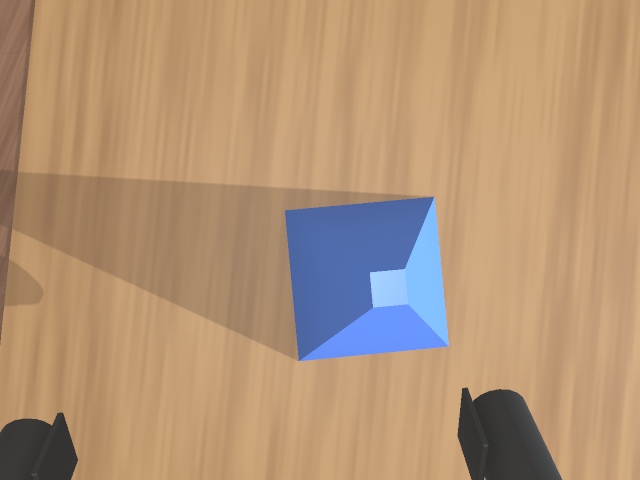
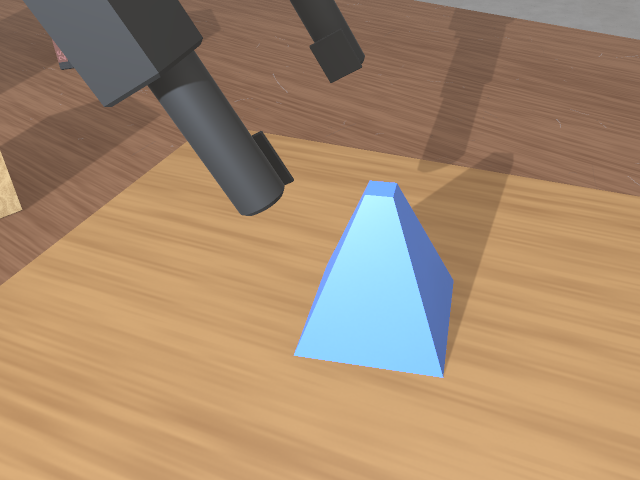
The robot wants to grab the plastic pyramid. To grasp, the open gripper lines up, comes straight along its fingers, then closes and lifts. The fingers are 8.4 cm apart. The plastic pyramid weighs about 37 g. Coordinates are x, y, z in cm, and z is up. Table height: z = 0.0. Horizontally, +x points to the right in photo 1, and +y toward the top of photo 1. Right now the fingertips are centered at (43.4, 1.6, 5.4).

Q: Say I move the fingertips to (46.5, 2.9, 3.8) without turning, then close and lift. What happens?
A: The fingers miss it, and close on air.
